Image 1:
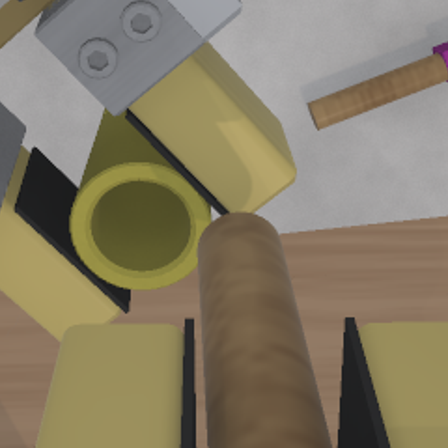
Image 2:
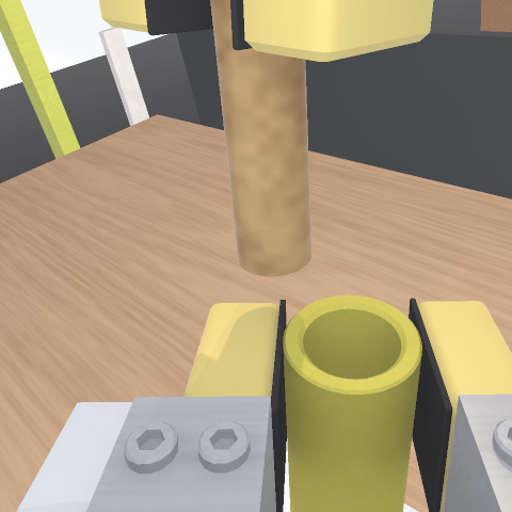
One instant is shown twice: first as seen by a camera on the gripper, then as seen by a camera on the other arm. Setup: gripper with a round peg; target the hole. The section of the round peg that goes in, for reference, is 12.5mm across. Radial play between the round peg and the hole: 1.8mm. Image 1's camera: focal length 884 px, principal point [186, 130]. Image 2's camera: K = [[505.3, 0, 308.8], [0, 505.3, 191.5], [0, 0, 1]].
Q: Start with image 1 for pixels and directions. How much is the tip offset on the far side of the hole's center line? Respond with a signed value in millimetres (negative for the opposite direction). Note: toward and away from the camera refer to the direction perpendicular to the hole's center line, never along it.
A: -2.1
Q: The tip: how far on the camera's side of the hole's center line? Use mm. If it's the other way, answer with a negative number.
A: 2.1
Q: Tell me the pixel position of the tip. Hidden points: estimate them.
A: [239, 250]
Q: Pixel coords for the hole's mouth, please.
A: [140, 229]
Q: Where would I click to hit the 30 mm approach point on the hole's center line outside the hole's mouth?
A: [124, 334]
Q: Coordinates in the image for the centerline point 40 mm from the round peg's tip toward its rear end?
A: [266, 430]
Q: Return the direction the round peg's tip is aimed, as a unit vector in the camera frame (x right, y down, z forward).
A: [-0.01, -0.35, 0.94]
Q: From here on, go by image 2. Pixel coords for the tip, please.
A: [275, 255]
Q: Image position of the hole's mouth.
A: [351, 337]
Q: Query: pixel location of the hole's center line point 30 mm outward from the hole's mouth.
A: [357, 169]
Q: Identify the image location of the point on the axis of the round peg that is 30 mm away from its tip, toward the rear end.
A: [262, 78]
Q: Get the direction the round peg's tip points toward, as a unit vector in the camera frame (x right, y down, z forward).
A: [0.03, 0.90, 0.43]
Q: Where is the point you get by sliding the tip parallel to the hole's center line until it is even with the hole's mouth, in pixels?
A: [277, 303]
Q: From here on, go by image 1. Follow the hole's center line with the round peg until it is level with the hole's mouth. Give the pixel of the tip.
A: [237, 220]
